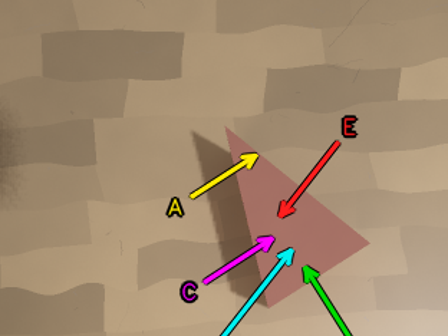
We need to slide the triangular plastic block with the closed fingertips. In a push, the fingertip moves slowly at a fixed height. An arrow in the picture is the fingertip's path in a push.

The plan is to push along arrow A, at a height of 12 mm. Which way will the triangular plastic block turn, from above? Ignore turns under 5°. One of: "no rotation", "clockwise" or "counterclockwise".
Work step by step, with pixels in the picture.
The push goes from [192, 196] to [255, 155].
In the picture, it goes mostly right.
The center of mass is at [286, 232].
The push's line passes above the center of mass.
Pushing right, above the center of mass, turns it clockwise.
Answer: clockwise
